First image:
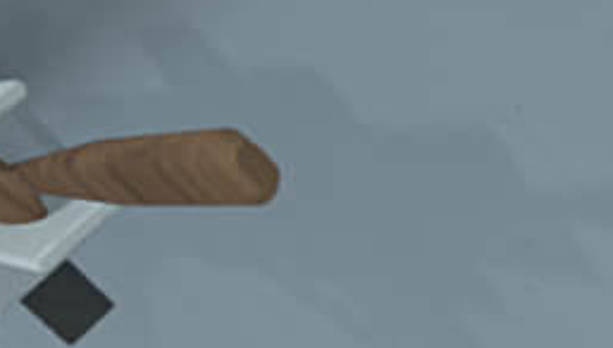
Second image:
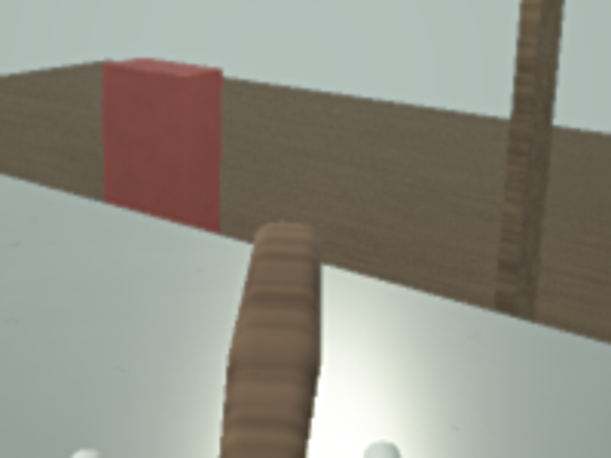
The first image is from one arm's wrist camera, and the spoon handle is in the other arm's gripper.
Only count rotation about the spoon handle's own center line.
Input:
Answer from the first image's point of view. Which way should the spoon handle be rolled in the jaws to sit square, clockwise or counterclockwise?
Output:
Clockwise

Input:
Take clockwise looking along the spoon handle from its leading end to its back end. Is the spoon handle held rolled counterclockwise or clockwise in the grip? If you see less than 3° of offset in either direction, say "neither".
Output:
Counterclockwise
